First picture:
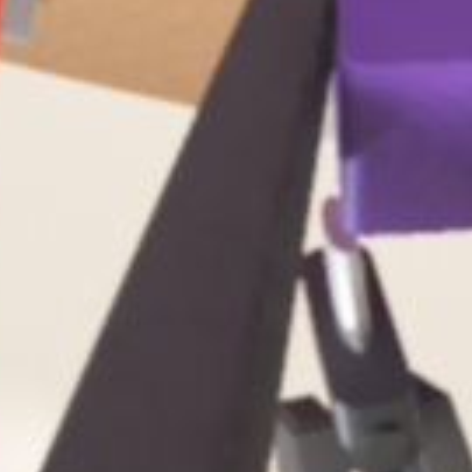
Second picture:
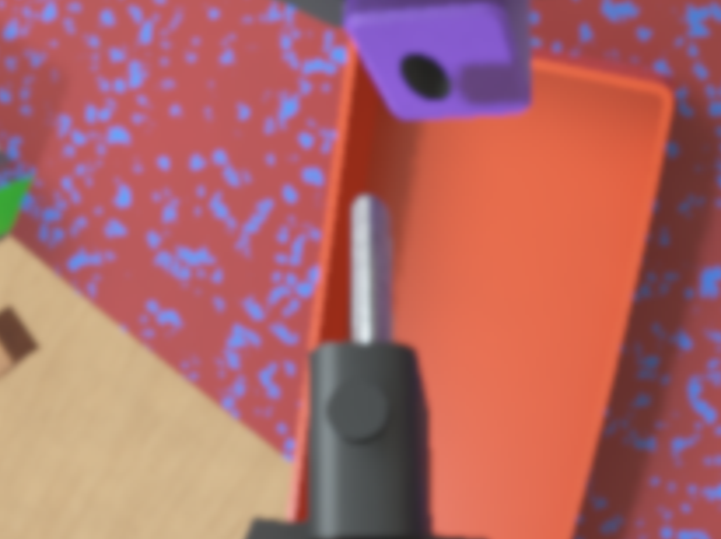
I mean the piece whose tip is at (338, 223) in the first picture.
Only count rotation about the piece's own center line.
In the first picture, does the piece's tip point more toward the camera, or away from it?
Toward

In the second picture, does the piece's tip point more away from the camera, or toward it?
Away

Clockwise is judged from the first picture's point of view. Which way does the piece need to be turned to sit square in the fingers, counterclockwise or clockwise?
Counterclockwise

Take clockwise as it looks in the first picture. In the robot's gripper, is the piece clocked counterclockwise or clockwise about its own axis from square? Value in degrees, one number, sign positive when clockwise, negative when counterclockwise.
7
